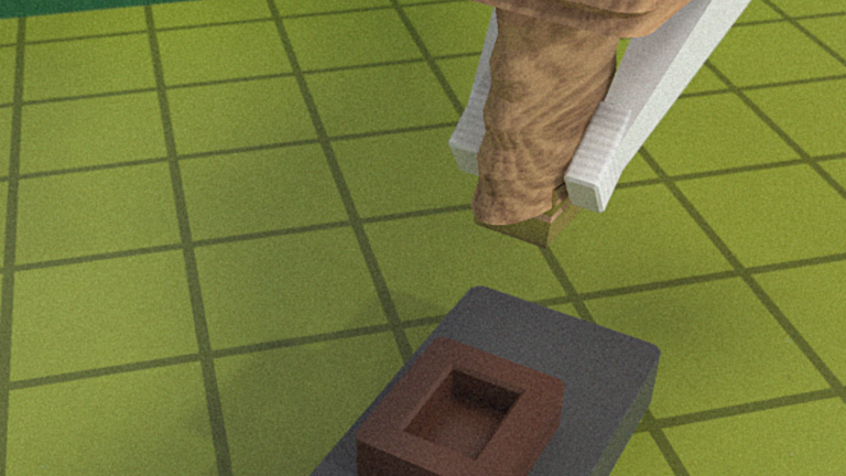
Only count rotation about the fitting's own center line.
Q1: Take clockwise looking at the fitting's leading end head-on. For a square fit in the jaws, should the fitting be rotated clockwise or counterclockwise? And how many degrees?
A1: 0 degrees

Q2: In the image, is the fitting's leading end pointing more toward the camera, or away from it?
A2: Away

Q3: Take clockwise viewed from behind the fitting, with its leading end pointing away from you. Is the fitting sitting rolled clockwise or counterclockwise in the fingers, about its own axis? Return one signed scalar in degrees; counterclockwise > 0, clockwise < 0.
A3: 0
